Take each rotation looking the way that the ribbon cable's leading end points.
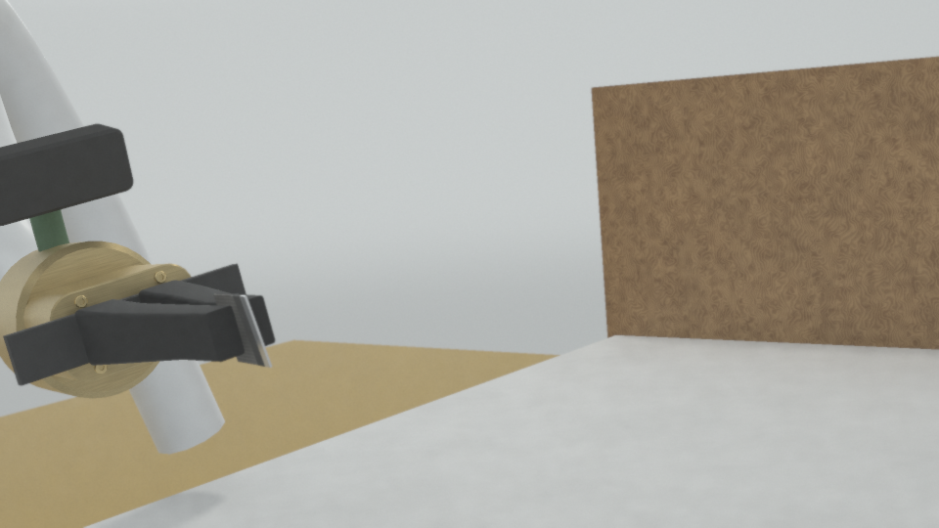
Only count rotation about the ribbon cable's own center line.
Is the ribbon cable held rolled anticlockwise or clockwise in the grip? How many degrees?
5° clockwise

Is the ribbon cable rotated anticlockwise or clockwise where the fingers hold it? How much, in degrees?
5° clockwise
